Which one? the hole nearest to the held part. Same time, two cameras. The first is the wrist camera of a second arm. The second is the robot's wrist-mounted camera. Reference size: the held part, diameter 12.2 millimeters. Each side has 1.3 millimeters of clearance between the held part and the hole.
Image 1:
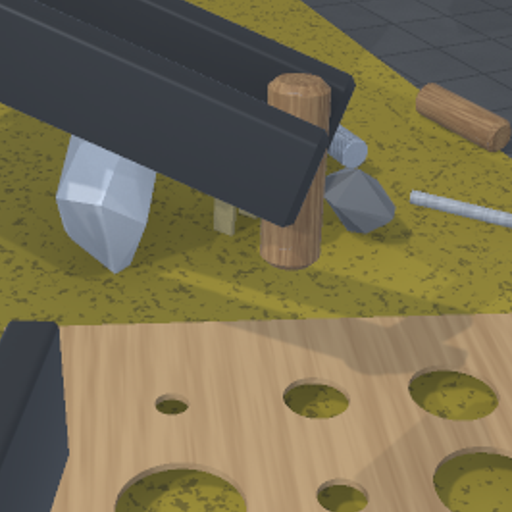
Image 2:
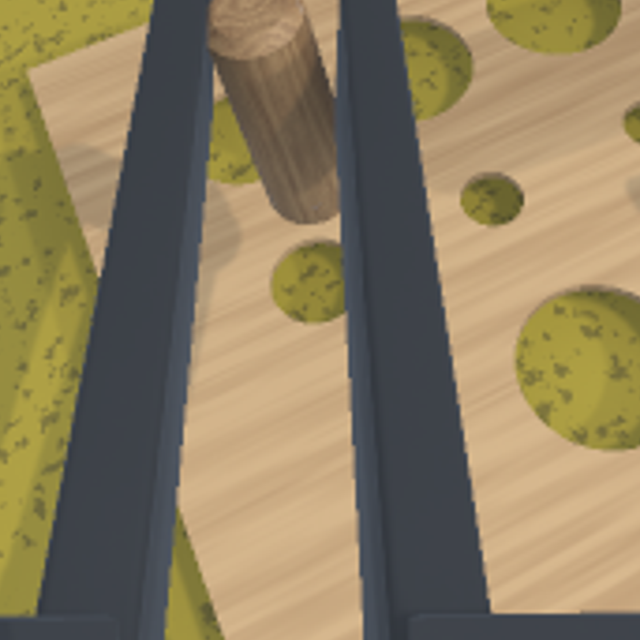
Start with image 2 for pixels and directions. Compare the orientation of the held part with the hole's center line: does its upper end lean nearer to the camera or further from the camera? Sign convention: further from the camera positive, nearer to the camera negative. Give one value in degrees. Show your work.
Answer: Tip at x=314, y=189
30 mm back along its center line: x=265, y=52
If it were straight, that would be at x=289, y=41
The difference has a component of 5.4 px nearer to the camera
At about 6.44 px/mm, that's 5.4 / 6.44 = 0.8 mm
Its upper end leans asin(0.8 / 30) = 2° that way, so its tip points further from the camera
So: -2

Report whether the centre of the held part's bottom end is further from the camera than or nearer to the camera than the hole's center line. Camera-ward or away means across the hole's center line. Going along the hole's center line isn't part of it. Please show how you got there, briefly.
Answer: Image 2: tip at x=314, y=189, hole at x=316, y=279
Image 1: tip at x=289, y=260, hole at x=316, y=397
Let g be the gap along the axis, d the offset away from image 2's camera, and s the offset to the right in image 2
s ≈ 2.0 mm
In image 2 it looks 11.2 mm out along the axis: 0.52 g + 0.85 d - 0.01 s = 11.2
In image 1 it looks 26.9 mm out along the axis: 0.8 g - 0.02 d - 0.6 s = 26.9
Solving: g = 34.9 mm, d = -8.2 mm
So: nearer

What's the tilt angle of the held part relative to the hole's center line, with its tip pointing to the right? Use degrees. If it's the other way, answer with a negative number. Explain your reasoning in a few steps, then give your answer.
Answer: Tip at x=314, y=189
30 mm back along its center line: x=265, y=52
If it were straight, that would be at x=289, y=41
The difference has a component of 25.6 px to the left
At about 8.51 px/mm, that's 25.6 / 8.51 = 3.0 mm
Its upper end leans asin(3.0 / 30) = 6° that way, so its tip points to the right
So: +6

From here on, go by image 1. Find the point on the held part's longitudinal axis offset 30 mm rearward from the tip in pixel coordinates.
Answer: x=297, y=121

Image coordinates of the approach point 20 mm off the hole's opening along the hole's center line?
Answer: x=324, y=321

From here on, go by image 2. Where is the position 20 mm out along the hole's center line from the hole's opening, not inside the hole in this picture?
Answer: x=303, y=205

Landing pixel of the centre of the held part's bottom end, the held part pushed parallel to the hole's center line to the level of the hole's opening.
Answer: x=337, y=325

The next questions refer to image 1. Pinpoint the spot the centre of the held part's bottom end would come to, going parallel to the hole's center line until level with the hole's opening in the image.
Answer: x=278, y=398
